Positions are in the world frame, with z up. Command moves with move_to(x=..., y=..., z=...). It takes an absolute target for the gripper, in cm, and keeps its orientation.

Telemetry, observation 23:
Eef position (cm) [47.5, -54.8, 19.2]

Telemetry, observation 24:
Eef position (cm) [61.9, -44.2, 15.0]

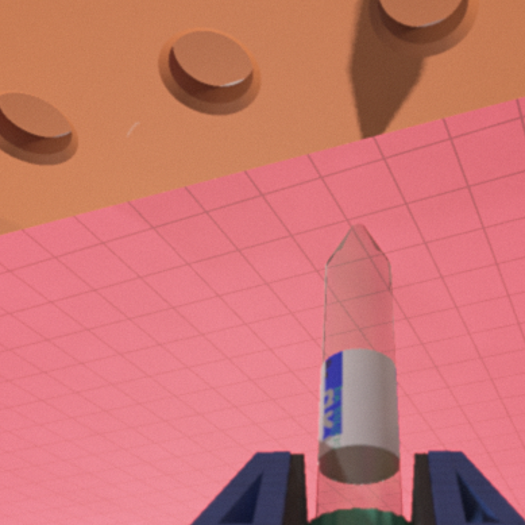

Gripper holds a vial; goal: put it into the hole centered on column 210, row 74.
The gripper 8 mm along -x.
move_to(x=61.1, y=-44.2, z=15.0)
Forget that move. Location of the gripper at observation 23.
[47.5, -54.8, 19.2]
